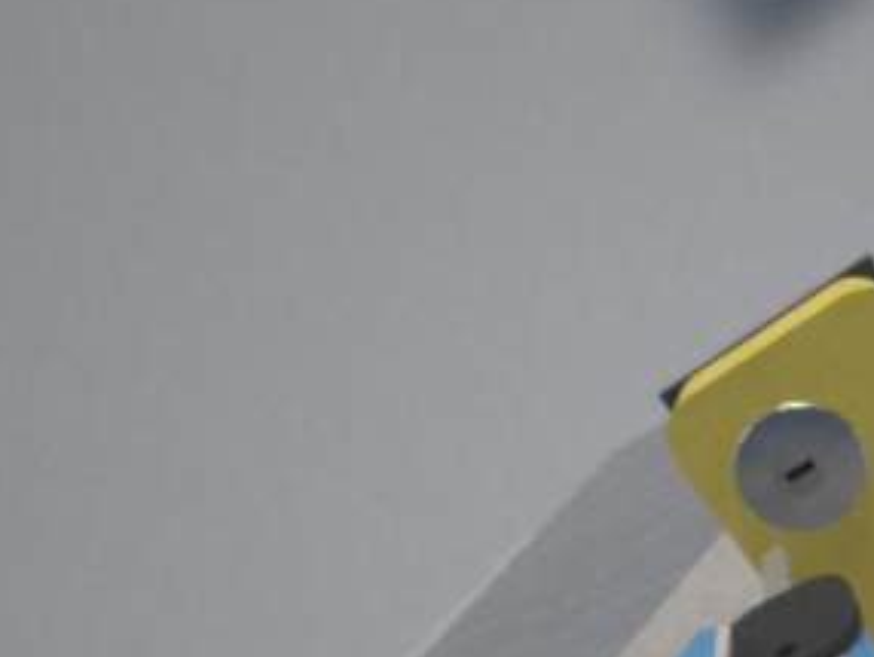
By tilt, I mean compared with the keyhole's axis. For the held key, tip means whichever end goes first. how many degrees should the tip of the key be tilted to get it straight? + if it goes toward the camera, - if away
+2°
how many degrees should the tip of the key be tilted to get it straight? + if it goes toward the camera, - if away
+2°
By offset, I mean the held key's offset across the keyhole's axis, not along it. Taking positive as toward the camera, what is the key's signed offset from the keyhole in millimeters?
-9.1 mm
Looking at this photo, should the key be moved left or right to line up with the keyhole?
It should be moved right.
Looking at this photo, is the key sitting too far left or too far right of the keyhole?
It's sitting too far left.
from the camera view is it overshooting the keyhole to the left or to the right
to the left
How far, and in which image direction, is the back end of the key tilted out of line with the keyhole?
2° to the right
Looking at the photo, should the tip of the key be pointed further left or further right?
It should be pointed further right.
